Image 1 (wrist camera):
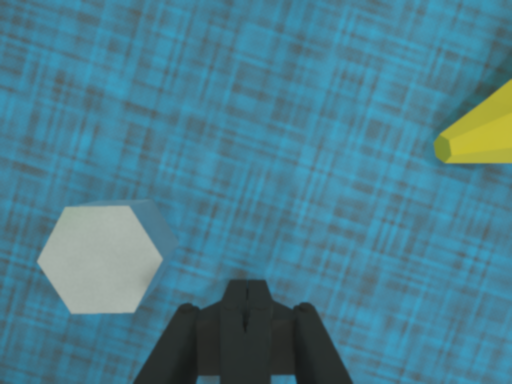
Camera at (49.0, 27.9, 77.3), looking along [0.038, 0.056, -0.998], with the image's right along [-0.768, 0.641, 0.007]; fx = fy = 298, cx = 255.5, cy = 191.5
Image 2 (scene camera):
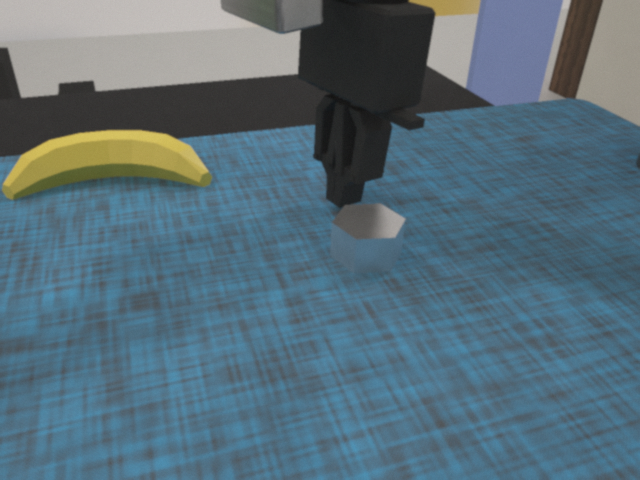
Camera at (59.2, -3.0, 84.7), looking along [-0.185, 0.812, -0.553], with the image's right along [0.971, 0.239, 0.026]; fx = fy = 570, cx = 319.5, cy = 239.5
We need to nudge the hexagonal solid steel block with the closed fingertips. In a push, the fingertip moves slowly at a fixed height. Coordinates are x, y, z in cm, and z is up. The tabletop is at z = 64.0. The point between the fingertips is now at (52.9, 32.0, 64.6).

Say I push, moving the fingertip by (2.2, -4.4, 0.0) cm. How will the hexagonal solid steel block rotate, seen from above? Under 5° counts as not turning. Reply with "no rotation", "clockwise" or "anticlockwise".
no rotation

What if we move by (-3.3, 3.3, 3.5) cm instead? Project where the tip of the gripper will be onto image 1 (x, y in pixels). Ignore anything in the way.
(389, 361)
